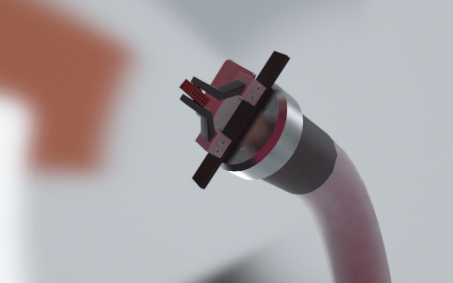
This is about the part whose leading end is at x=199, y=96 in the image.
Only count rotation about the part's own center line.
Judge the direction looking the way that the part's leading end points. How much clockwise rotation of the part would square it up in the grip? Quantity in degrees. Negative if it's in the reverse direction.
9

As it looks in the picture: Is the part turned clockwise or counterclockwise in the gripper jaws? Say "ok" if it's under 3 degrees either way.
Clockwise

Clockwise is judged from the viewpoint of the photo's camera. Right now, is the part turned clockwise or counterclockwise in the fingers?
Clockwise

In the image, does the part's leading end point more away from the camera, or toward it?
Toward
